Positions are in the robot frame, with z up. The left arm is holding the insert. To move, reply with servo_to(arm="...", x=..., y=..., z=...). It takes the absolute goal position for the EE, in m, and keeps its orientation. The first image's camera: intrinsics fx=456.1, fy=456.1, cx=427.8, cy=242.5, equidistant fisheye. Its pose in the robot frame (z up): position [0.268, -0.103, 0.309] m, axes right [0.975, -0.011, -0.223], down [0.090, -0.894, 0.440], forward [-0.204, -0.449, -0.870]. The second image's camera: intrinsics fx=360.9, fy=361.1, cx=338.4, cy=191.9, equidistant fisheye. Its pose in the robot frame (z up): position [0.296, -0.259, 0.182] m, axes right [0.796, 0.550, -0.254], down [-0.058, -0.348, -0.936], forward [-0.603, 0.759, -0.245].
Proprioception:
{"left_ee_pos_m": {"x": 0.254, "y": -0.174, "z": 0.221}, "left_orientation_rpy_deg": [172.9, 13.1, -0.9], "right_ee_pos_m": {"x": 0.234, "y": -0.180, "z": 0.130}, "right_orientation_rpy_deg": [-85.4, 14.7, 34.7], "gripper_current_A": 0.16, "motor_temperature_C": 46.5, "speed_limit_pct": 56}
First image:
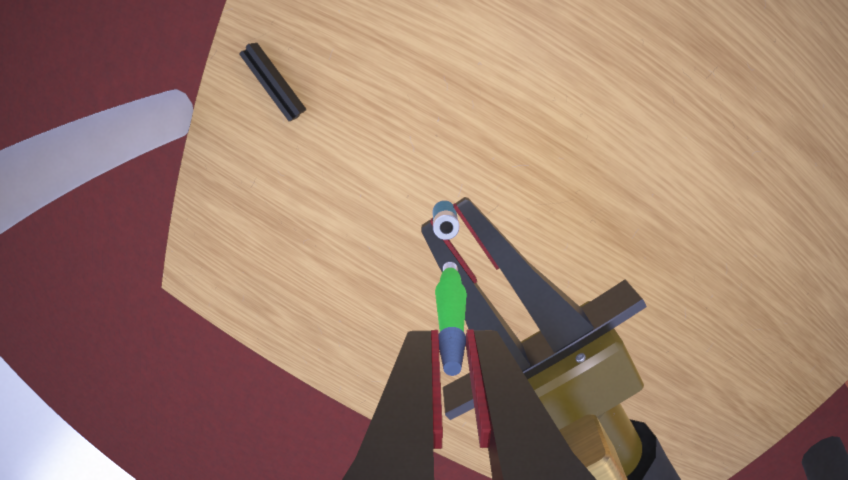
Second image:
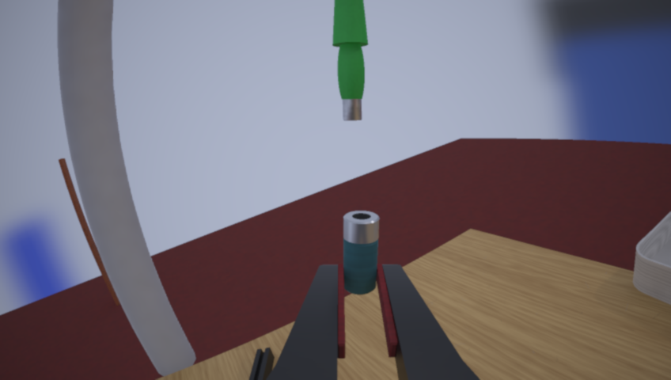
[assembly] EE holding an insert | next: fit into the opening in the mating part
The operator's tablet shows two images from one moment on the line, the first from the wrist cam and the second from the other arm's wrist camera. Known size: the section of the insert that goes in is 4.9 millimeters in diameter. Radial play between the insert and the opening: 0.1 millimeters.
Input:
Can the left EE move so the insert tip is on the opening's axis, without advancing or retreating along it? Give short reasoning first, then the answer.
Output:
Now at {"x": 0.254, "y": -0.174, "z": 0.221}
Move by {"x": 0.000, "y": 0.006, "z": -0.001}
x: 0.254 + 0.000 = 0.254
y: -0.174 + 0.006 = -0.168
z: 0.221 - 0.001 = 0.220
=> servo_to(arm="left", x=0.254, y=-0.168, z=0.220)
